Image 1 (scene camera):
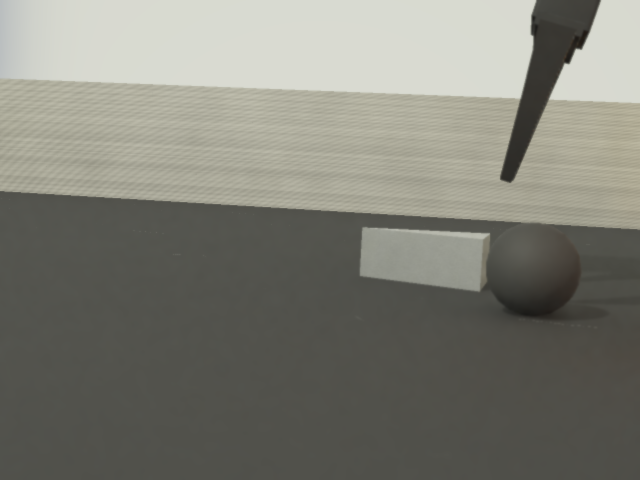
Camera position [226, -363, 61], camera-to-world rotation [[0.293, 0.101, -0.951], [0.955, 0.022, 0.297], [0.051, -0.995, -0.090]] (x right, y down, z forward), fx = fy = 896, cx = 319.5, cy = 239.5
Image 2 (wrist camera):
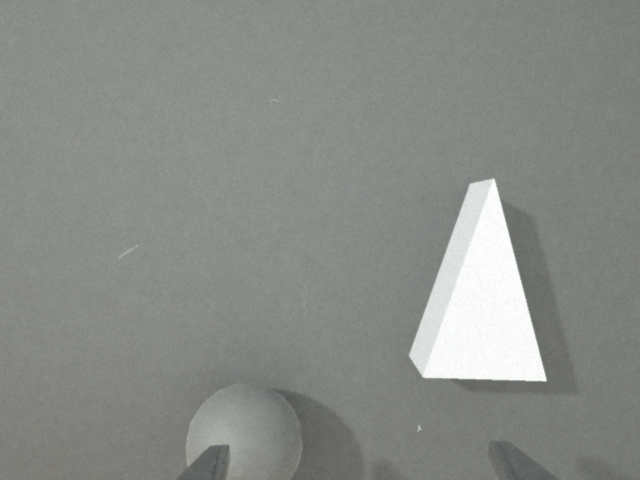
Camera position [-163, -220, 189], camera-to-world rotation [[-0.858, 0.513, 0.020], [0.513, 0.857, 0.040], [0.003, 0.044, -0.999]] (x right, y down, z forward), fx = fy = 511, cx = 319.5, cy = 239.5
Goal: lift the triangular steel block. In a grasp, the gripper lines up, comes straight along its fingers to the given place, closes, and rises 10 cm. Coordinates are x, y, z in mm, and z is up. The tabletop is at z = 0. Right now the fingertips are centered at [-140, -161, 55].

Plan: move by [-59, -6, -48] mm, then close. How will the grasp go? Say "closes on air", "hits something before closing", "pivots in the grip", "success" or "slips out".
success

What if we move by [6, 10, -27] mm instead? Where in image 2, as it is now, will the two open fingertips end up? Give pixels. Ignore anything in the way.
[244, 447] and [458, 443]

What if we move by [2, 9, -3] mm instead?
[241, 476] and [491, 472]
